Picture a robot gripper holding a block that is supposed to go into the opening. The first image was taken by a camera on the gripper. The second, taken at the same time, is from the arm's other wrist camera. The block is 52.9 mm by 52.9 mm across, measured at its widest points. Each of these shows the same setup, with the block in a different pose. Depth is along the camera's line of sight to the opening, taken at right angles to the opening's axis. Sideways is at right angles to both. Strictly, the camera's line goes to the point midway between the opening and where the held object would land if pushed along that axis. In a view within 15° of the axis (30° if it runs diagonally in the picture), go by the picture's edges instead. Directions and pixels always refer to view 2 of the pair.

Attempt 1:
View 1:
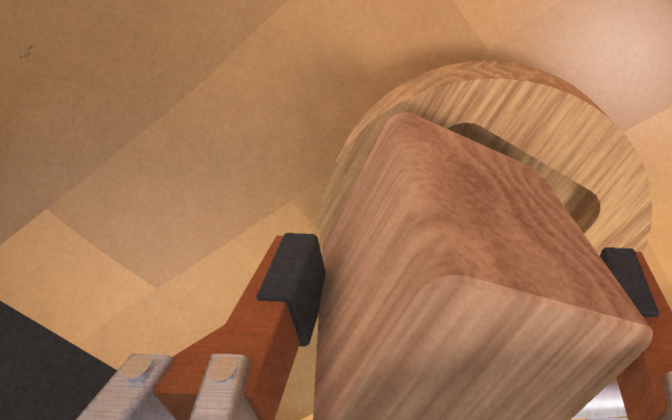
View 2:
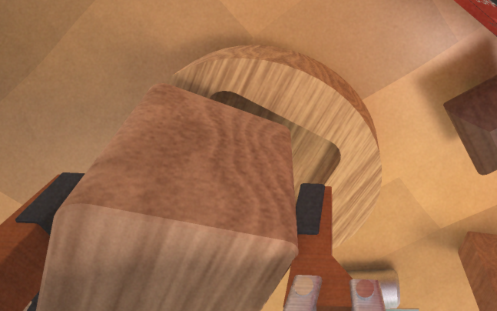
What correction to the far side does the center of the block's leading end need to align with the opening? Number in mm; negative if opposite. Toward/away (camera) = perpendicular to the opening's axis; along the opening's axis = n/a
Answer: 0.0

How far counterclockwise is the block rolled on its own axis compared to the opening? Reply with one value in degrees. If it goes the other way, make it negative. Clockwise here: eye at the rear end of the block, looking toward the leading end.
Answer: 2

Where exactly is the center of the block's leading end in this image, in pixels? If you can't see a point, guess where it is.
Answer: (209, 156)

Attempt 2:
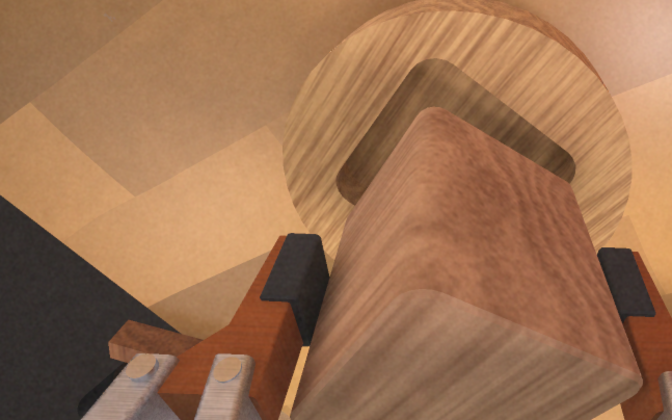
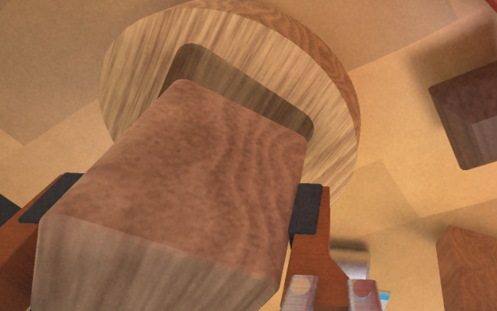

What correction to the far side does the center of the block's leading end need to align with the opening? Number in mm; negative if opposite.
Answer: -2.1

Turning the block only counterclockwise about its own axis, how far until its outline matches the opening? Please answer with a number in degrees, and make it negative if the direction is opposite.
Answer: -3

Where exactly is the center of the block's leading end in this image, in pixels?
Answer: (225, 153)

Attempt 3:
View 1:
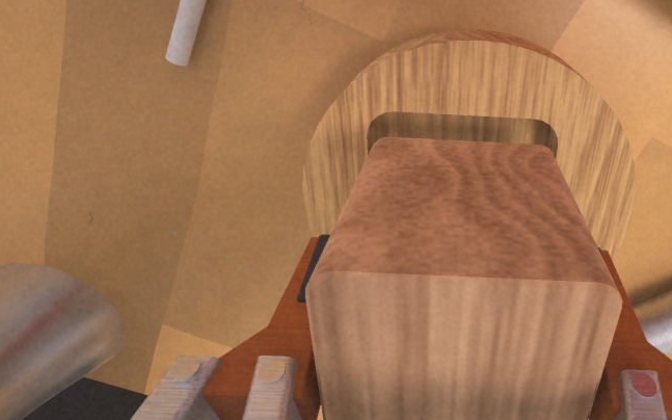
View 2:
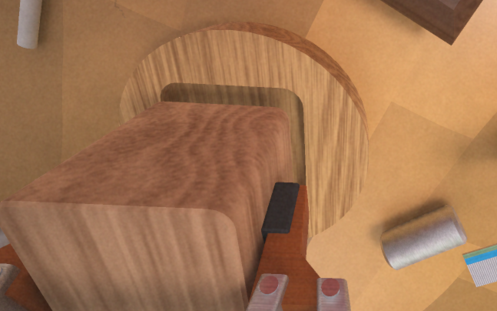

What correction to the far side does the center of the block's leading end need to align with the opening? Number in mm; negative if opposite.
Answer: 0.0

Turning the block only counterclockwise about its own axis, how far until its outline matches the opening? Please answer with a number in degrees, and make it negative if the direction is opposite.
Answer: 0

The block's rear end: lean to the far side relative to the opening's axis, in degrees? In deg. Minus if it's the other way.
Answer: 0

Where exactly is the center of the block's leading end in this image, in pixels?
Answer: (229, 161)
